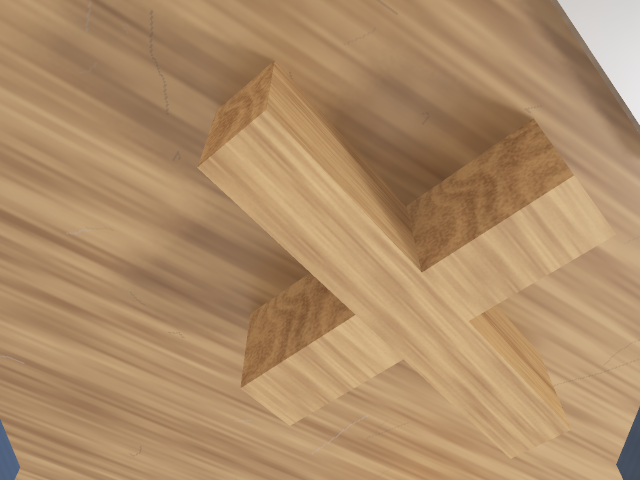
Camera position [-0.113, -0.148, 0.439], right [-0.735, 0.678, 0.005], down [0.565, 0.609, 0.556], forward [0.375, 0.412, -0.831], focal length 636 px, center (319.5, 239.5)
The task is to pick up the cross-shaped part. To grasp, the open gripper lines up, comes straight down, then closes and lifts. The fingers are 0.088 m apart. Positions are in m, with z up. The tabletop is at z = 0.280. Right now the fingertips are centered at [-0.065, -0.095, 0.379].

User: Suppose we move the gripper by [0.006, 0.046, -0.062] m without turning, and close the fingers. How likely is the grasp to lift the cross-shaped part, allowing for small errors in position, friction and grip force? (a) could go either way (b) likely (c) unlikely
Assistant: c

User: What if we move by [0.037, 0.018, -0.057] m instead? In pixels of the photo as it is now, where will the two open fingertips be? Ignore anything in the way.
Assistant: [82, 346] and [437, 344]

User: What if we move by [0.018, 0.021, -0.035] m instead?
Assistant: [115, 382] and [531, 381]
